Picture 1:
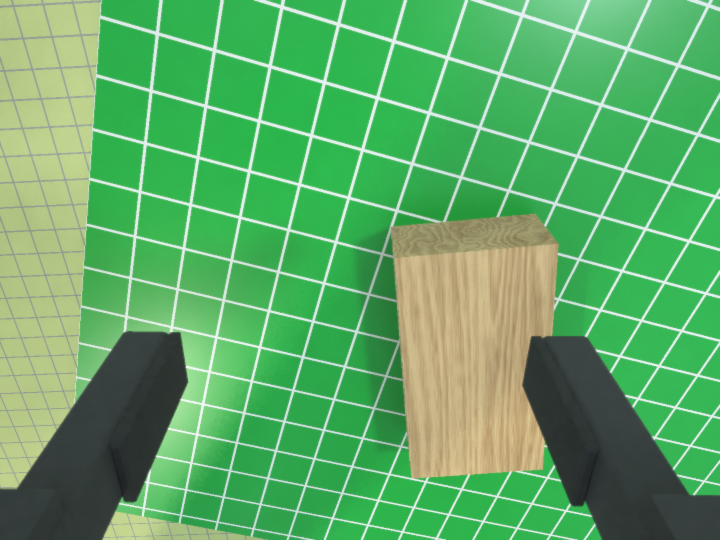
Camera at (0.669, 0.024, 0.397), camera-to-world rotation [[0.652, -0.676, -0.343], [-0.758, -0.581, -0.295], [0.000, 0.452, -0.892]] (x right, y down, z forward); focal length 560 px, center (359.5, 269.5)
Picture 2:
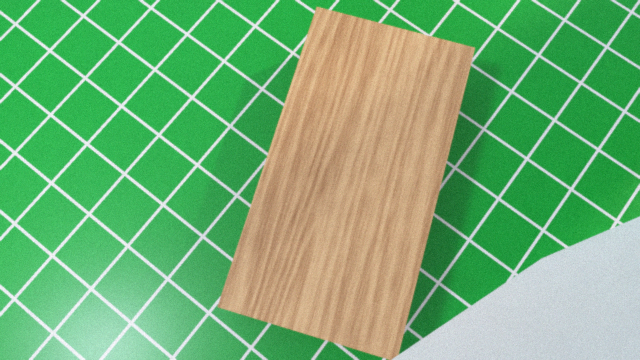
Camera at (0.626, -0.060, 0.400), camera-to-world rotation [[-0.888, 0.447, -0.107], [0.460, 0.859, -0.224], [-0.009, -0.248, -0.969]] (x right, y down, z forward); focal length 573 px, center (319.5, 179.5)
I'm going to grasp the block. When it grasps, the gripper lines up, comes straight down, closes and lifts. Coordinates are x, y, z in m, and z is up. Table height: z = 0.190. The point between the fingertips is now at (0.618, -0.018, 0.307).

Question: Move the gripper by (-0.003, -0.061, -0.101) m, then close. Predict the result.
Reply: It's held firmly, and lifts cleanly.

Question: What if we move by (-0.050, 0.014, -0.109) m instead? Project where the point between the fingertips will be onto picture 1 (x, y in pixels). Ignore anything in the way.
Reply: (248, 253)

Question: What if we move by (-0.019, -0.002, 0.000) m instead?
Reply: (305, 421)
